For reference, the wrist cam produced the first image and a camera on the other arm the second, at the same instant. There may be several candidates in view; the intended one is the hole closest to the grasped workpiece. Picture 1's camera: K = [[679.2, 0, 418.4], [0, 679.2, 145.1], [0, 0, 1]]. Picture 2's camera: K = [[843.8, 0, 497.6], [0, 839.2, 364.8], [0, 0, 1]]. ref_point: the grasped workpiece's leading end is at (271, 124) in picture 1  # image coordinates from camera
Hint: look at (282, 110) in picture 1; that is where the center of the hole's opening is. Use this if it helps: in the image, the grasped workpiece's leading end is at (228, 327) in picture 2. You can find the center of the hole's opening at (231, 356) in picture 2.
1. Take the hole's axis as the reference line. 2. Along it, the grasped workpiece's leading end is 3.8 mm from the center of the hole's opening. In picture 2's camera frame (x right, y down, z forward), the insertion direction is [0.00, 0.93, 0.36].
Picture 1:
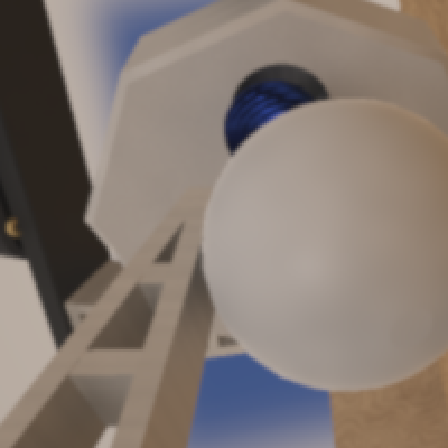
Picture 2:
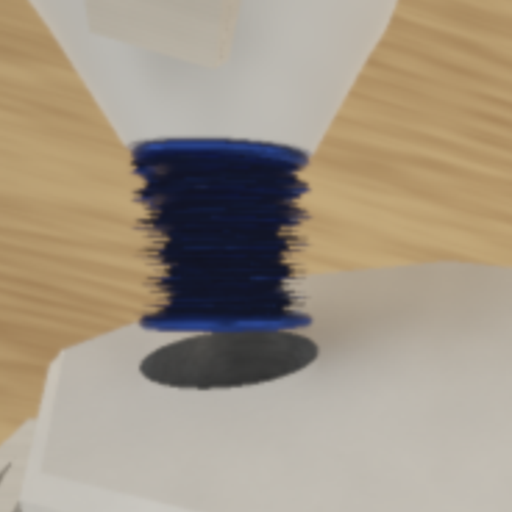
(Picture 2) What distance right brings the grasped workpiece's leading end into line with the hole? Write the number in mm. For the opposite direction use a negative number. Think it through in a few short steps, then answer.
Leading end at (228, 327), hole at (231, 356)
Gap along the axis ≈ 3.8 mm
Pushed straight in, it lands at (232, 363)
Its miss has a component of 0.5 px right
Scale that way ≈ 10.39 px/mm
Offset = 0.5 / 10.39 = 0.0 mm
=> 0.0
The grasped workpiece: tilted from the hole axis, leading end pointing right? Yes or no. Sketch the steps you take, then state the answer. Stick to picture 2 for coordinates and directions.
Leading end at (228, 327)
20 mm back along its center line: (221, 119)
If it were straight, that would be at (202, 116)
The difference has a component of 18.5 px right
At about 11.32 px/mm, that's 18.5 / 11.32 = 1.6 mm
Its tail end leans asin(1.6 / 20) = 5° that way, so its leading end points left
=> No
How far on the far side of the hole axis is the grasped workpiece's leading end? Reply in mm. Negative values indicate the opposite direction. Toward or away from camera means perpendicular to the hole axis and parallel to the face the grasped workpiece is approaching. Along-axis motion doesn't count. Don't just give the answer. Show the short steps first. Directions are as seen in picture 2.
Picture 2: leading end at (228, 327), hole at (231, 356)
Picture 1: leading end at (271, 124), hole at (282, 110)
Let g be the gap along the axis, d the offset away from picture 2's camera, and s the offset to the right in picture 2
s ≈ 0.0 mm
In picture 2 it looks 2.9 mm out along the axis: 0.94 g + 0.33 d = 2.9
In picture 1 it looks -1.9 mm across the axis (right is positive): 0.92 d + 0.39 s = -1.9
Solving: g = 3.8 mm, d = -2.1 mm
=> -2.1
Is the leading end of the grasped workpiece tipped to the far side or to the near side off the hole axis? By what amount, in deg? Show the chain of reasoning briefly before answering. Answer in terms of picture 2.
If it were straight, the grasped workpiece would be seen about 72° from end-on
It's seen about 87° from end-on
Its tail end leans 87 - 72 = 15° to the far side, so its leading end points to the near side
=> 15° to the near side
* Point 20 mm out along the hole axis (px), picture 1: (283, 164)
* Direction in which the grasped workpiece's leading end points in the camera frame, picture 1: [-0.44, -0.41, 0.80]
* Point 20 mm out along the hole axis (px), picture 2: (207, 157)
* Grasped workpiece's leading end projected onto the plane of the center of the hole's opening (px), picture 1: (271, 114)
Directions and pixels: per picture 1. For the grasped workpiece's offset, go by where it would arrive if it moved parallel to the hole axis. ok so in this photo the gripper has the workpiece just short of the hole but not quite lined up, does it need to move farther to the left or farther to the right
farther to the right
